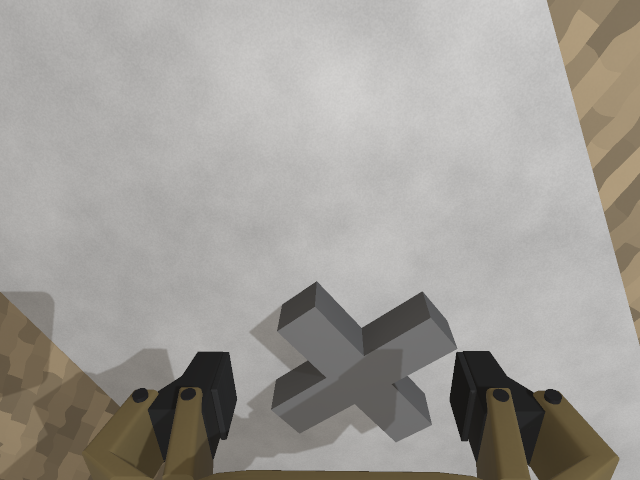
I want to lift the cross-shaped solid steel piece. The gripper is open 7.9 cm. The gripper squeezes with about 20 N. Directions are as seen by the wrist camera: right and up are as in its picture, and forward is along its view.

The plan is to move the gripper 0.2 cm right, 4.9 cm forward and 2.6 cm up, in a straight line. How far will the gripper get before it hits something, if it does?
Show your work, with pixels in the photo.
Path of the gripper's tip: (341, 376) to (340, 289)
Height above the table: 5.0 cm to -0.6 cm
After 3.0 cm, a finger hits the cross-shaped solid steel piece at (435, 323).
Answer: About 3.0 cm
